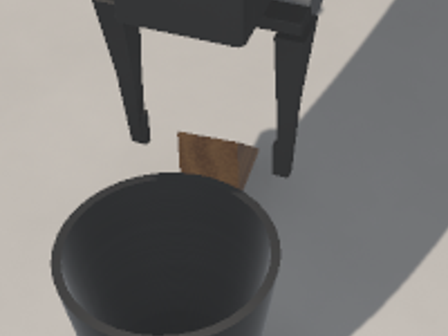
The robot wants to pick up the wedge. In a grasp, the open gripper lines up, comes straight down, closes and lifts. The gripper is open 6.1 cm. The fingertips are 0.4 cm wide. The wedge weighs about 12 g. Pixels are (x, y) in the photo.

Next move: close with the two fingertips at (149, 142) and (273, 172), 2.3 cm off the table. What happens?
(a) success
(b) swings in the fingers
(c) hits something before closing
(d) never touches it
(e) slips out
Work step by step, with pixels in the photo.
Way in: clear.
The fingers overlap it by 1.4 cm from their tips.
Width at the pads: 2.8 cm
Once gripped, the pads press on it head-on.
Weight: about 12 g
Center of mass: (216, 158), 1.0 cm horizontally from the middle of where it's gripped
The pads can hold that.
Answer: a
